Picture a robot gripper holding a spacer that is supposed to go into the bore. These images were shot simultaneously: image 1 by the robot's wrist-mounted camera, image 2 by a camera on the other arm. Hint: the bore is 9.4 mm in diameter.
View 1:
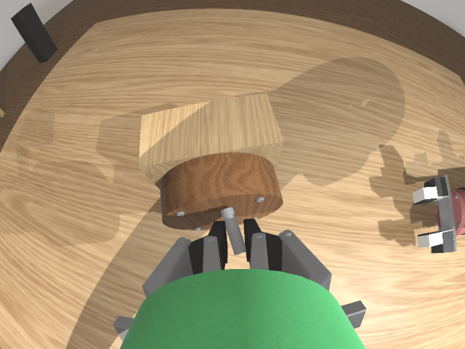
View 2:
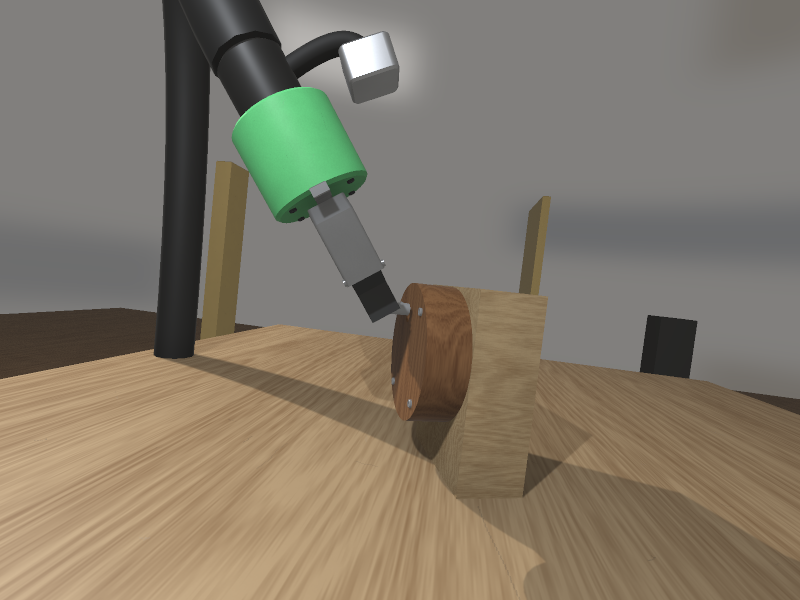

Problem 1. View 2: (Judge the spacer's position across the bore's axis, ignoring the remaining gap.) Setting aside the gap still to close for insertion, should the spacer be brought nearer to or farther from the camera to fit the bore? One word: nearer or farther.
farther
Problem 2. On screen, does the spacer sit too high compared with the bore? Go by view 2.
Yes
